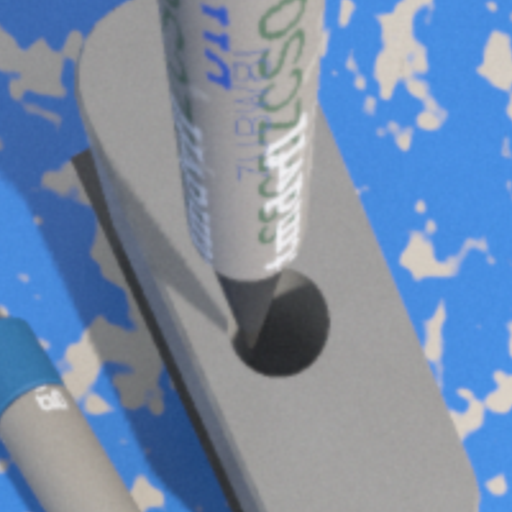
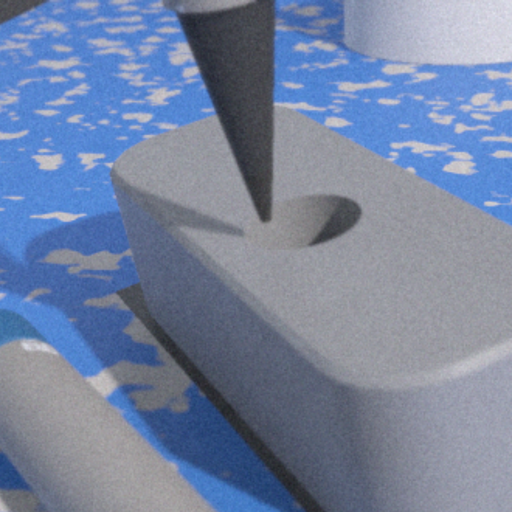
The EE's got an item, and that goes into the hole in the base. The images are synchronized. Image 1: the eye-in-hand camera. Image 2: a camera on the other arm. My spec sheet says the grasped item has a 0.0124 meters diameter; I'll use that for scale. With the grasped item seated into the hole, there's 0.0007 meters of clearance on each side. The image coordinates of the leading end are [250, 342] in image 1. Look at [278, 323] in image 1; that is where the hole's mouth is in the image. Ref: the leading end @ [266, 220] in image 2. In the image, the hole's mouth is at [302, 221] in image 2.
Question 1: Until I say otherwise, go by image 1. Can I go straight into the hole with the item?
Not yet. Move the item 4 mm right and 4 mm farther from the camera. Then push it straight in.
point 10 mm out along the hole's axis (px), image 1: [278, 278]
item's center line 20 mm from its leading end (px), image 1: [247, 248]
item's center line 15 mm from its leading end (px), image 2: [242, 91]
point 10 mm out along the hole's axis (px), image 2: [286, 140]
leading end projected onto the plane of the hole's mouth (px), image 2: [270, 241]
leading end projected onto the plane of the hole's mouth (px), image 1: [250, 352]
